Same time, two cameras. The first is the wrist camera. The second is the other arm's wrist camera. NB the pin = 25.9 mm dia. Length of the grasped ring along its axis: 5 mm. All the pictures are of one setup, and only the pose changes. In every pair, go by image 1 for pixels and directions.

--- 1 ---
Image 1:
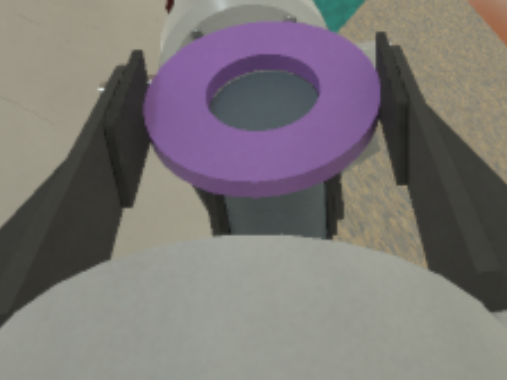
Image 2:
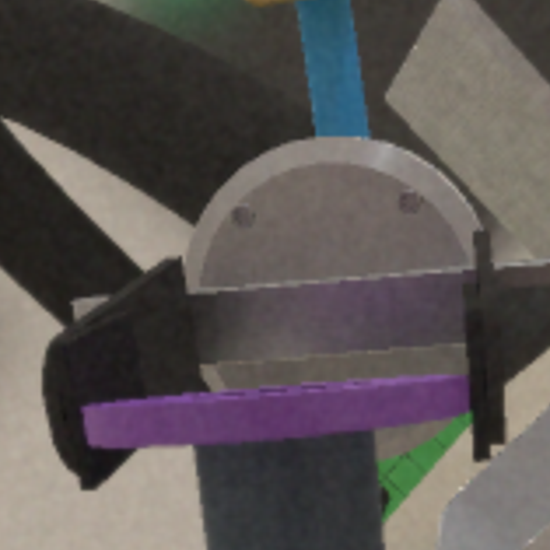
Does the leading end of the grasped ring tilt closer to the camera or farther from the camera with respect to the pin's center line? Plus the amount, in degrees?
0°
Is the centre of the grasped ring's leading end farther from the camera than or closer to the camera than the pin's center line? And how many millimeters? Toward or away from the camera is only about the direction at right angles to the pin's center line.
0 mm
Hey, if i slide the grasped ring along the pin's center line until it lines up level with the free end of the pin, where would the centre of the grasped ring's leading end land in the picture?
(265, 107)

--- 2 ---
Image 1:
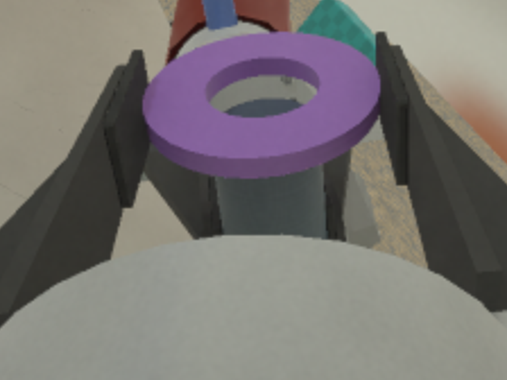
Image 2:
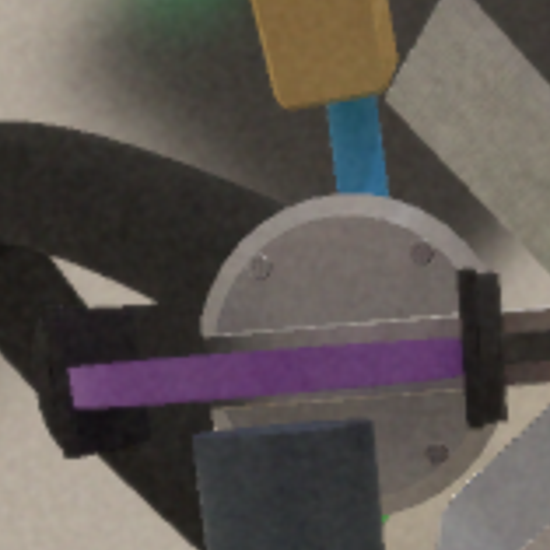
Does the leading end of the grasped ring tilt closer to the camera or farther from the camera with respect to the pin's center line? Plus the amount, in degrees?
0°
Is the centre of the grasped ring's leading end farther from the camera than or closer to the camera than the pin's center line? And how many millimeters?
farther, 2 mm
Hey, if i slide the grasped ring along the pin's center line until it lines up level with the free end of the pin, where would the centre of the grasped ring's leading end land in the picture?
(266, 123)

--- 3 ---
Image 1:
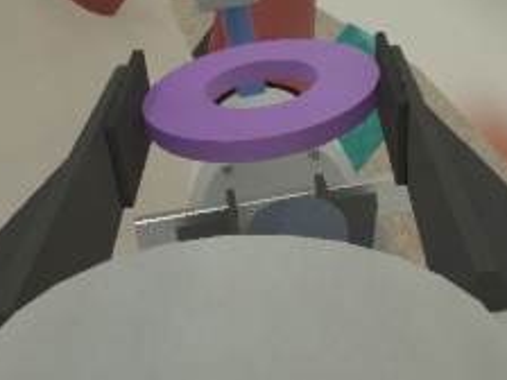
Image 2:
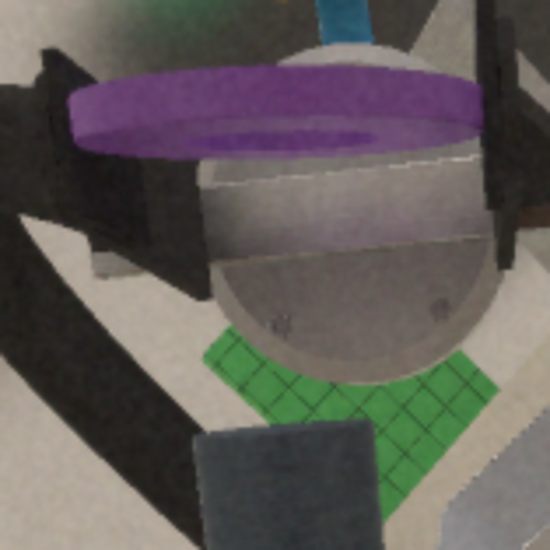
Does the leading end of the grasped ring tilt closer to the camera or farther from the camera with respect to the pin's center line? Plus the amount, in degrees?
closer, 6°
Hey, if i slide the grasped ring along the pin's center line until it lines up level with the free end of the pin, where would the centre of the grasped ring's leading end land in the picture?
(279, 230)

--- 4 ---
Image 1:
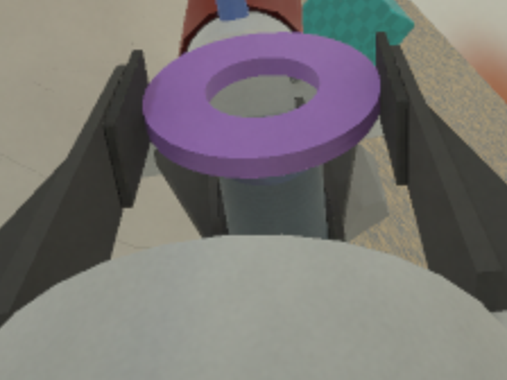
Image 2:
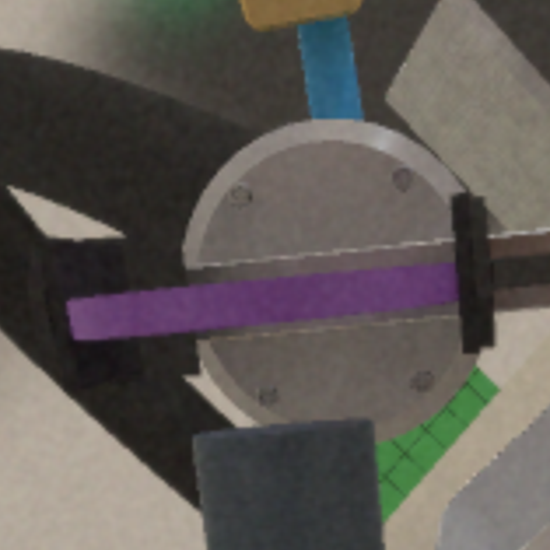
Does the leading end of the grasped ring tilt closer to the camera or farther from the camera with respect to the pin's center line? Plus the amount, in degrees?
closer, 4°
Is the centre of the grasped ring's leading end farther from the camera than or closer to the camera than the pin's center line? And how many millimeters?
closer, 2 mm
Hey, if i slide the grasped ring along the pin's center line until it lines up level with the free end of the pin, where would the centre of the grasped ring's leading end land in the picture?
(270, 154)

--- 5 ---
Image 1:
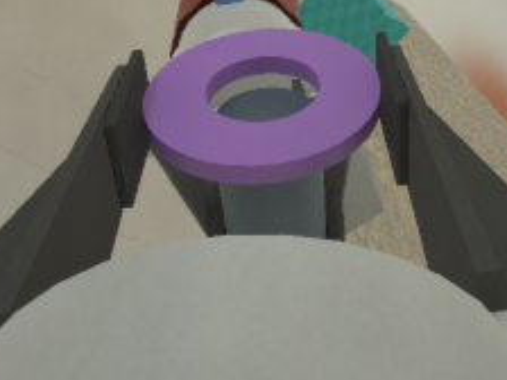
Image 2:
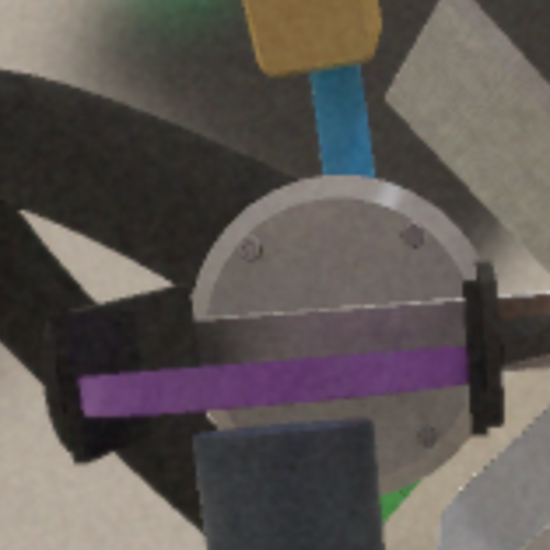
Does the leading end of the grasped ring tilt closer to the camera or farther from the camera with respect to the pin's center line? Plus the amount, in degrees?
0°
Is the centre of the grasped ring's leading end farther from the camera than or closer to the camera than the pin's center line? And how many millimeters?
0 mm
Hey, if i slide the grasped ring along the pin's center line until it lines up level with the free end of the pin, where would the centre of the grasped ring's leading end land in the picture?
(265, 119)
